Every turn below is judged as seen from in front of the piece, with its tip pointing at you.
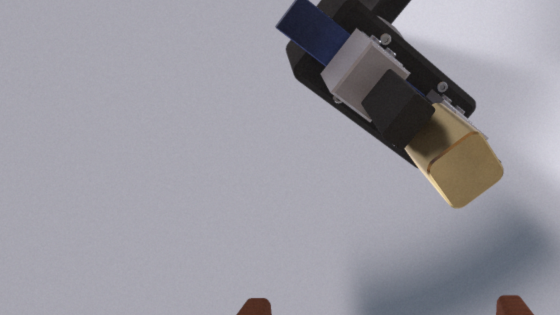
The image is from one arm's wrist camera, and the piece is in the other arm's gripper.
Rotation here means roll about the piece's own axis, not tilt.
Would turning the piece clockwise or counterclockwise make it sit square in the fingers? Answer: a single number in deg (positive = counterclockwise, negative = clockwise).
+15
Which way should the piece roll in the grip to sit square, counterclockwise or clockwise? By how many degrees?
counterclockwise, 15°
